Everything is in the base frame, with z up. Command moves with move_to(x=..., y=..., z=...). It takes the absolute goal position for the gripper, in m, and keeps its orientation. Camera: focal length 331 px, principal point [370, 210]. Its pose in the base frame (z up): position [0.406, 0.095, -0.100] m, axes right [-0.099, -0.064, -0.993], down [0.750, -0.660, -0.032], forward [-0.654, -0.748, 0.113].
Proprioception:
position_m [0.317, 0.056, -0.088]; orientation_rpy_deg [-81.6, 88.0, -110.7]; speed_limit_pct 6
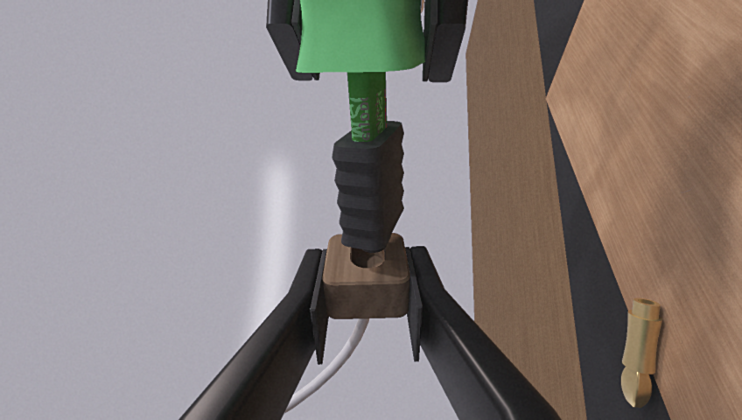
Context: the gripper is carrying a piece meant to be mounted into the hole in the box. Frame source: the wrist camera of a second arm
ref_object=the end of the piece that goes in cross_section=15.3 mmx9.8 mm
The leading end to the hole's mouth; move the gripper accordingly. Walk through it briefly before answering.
Now at [0.317, 0.056, -0.088]
Move by [0.003, -0.002, 0.003]
x: 0.317 + 0.003 = 0.320
y: 0.056 - 0.002 = 0.054
z: -0.088 + 0.003 = -0.085
So: move_to(x=0.320, y=0.054, z=-0.085)
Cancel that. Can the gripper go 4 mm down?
move_to(x=0.317, y=0.056, z=-0.092)
